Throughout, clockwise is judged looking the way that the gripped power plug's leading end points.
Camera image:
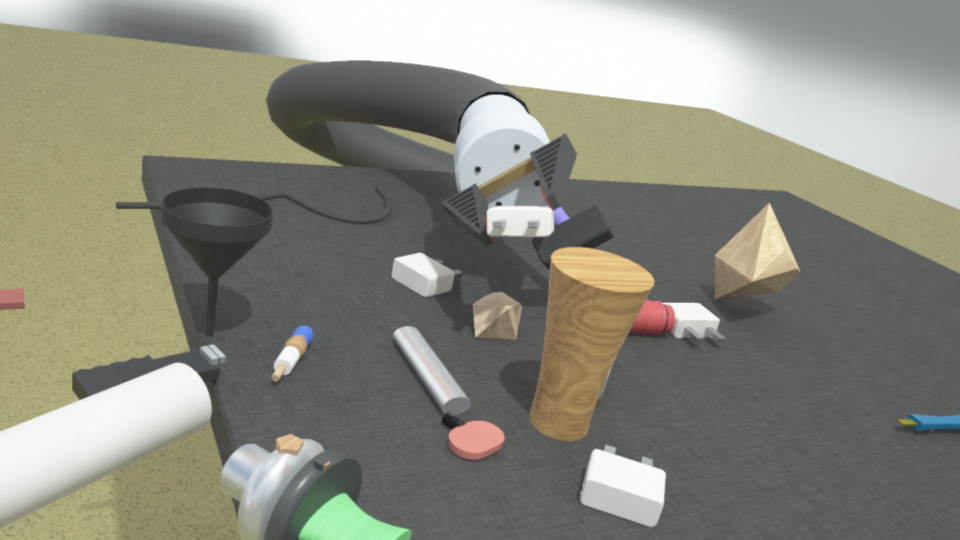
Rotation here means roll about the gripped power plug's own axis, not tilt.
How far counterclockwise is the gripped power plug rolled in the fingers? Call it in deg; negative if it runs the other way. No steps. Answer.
28
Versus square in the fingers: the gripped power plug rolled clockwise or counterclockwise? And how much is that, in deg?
counterclockwise, 28°
